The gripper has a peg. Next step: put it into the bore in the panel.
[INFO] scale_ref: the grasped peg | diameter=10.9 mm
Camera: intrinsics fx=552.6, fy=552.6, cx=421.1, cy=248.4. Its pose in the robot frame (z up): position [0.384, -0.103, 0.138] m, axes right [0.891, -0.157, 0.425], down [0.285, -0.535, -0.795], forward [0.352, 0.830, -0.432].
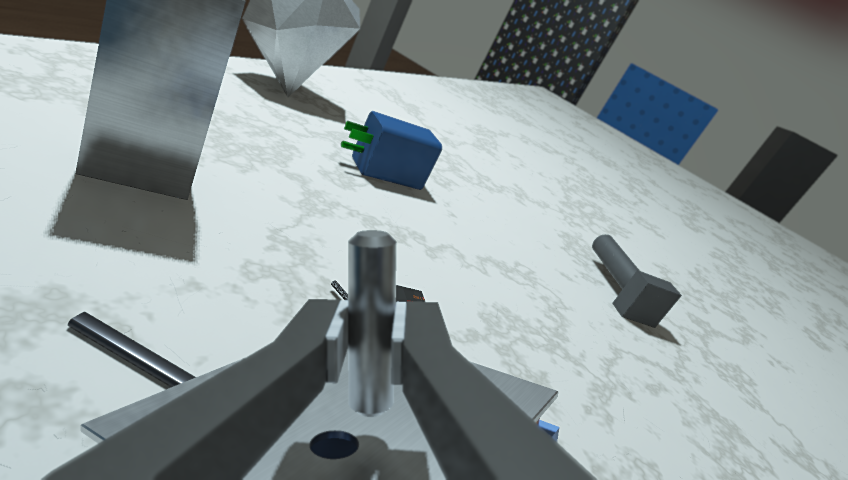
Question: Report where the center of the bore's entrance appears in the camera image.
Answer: (334, 444)
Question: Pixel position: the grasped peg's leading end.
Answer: (371, 408)
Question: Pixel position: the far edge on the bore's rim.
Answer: (335, 430)
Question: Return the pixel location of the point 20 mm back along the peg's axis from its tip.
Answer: (371, 331)
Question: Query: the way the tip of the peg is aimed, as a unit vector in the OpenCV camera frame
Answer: [-0.03, 0.97, 0.24]
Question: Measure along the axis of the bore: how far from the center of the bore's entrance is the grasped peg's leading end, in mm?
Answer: 8.6 mm
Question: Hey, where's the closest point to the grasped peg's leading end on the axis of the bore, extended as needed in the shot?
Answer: (335, 411)
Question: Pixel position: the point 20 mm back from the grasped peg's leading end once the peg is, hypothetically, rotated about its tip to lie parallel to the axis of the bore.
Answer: (375, 331)
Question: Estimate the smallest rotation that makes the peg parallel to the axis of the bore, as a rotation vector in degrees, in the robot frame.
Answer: [1, 3, -1]
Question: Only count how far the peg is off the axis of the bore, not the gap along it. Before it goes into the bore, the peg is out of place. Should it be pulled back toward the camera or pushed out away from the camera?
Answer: Pulled back
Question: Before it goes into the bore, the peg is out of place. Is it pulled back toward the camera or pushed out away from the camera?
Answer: Pushed out
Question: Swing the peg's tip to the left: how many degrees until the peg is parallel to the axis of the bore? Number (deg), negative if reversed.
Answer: +3
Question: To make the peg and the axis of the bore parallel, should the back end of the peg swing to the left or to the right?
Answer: Right
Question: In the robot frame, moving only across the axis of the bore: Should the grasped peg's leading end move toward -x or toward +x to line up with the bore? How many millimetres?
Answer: 8.1 mm -x
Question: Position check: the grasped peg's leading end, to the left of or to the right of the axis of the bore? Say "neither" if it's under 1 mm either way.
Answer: Right
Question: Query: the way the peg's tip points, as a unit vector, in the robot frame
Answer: [0.34, -0.31, -0.89]
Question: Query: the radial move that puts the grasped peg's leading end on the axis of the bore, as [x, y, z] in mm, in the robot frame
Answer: [-8.1, -0.8, -2.3]
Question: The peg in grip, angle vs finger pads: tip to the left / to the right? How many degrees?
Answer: 0°
